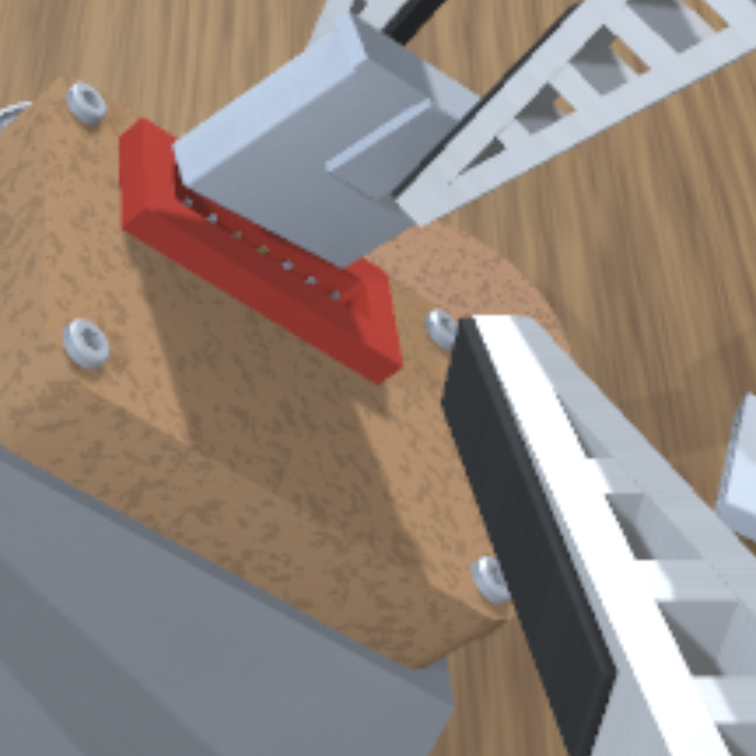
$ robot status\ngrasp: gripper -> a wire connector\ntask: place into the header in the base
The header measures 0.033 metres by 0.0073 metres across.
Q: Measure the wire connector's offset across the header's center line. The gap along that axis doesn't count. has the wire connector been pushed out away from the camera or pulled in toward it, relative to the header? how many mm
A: pulled in toward the camera, 3 mm

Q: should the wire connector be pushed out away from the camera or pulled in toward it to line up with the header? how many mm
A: pushed out away from the camera, 3 mm

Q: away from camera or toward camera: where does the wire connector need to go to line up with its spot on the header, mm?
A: away from camera, 3 mm

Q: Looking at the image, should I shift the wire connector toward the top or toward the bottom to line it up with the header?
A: Shift it toward the bottom of the image.

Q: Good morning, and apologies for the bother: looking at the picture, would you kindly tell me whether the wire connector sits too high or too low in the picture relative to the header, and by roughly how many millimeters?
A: Too high, by 4 mm

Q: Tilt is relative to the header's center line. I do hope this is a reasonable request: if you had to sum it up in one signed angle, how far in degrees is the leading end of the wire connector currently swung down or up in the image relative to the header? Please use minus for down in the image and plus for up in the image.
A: +5°

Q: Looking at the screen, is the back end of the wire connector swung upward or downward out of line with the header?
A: downward

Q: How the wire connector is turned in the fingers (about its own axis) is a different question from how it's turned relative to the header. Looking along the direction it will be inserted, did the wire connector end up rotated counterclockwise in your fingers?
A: No

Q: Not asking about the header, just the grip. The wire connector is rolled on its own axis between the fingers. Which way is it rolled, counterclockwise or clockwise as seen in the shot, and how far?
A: Clockwise, 28°

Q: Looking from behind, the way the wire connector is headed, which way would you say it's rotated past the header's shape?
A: Counterclockwise.

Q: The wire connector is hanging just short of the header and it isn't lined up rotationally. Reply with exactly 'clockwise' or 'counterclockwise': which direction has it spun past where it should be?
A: counterclockwise

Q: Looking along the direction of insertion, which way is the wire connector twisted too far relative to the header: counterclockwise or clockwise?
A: counterclockwise

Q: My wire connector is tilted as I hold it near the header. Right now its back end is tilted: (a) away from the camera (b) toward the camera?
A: a
